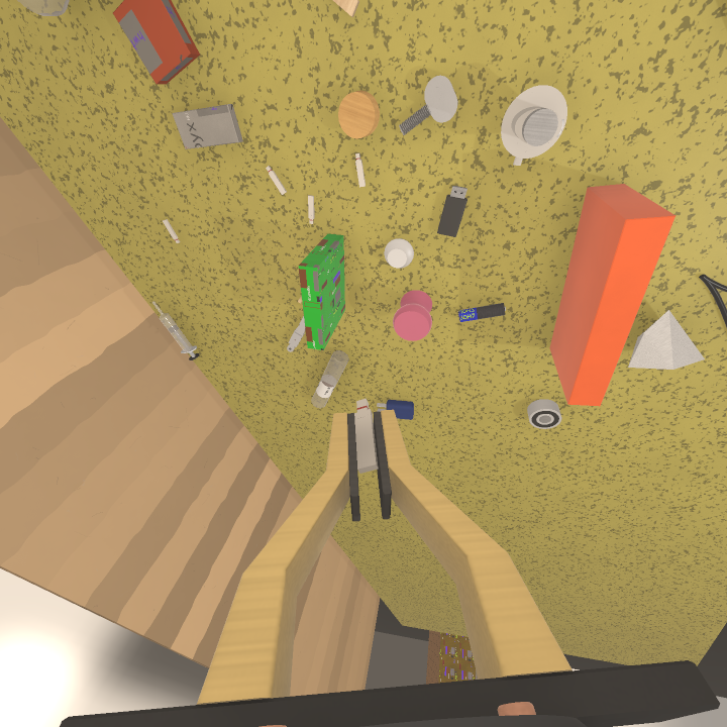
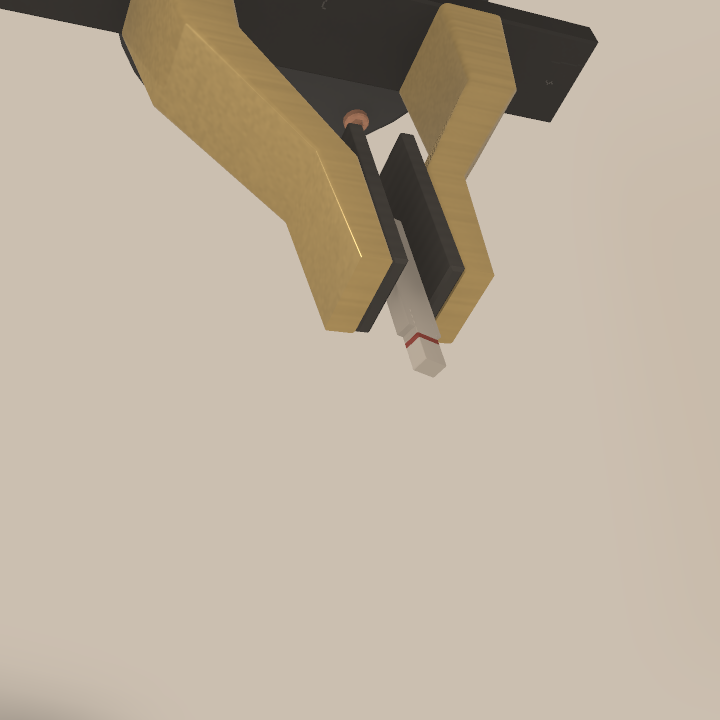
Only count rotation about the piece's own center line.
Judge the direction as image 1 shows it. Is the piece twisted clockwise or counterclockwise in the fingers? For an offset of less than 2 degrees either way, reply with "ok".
Counterclockwise

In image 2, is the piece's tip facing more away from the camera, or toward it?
Toward

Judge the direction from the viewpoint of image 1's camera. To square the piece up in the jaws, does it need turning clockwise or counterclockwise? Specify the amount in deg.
18 degrees clockwise
